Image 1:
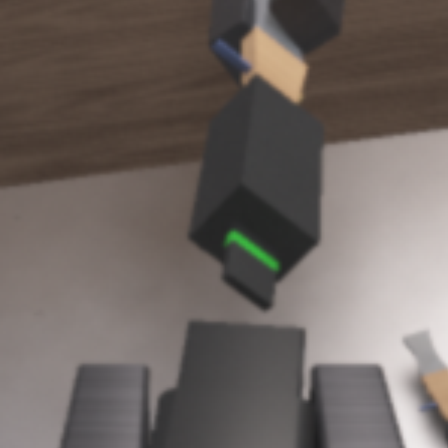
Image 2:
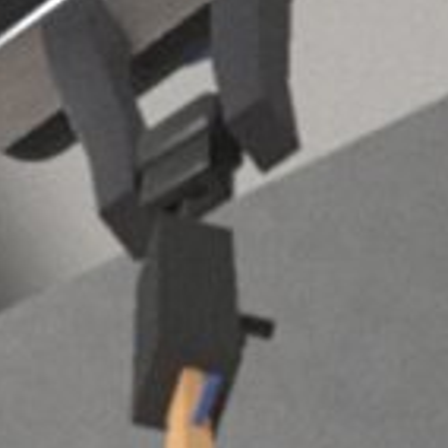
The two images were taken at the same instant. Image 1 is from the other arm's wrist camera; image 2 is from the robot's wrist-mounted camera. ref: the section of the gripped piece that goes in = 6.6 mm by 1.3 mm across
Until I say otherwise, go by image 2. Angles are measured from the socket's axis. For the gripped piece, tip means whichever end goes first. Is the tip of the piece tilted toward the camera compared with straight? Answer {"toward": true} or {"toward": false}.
{"toward": true}
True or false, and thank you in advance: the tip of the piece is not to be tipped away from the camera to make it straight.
False
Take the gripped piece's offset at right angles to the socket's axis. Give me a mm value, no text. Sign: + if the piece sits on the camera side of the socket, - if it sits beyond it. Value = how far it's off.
1.3
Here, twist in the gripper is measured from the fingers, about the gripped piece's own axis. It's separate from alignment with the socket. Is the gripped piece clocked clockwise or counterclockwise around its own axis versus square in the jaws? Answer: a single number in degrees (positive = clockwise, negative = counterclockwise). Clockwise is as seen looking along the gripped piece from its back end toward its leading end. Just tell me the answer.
14.4
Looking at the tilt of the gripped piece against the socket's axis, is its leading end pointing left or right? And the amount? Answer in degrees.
left, 2.3°
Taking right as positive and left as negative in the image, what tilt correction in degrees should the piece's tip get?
2.3°
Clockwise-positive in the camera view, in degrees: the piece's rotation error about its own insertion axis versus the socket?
-38.8°
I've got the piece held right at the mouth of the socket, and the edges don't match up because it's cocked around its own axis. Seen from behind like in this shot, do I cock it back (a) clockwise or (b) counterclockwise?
a
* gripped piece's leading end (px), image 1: [247, 293]
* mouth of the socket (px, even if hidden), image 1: [246, 348]
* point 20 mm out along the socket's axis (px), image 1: [259, 241]
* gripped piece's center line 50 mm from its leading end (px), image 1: [269, 97]
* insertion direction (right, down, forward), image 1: [-0.11, 0.48, -0.87]
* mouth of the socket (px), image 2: [186, 202]
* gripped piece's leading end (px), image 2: [183, 218]
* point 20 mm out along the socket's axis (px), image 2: [182, 268]
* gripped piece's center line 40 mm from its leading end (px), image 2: [185, 383]
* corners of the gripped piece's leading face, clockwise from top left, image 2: [184, 196], [194, 198], [181, 239], [172, 237]
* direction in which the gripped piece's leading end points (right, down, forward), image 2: [-0.01, -0.51, 0.86]
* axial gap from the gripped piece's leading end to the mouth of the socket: 8.0 mm
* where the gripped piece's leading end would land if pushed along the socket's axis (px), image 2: [184, 193]
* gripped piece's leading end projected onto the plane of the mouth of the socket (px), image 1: [241, 338]
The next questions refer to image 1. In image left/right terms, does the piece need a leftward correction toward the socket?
No
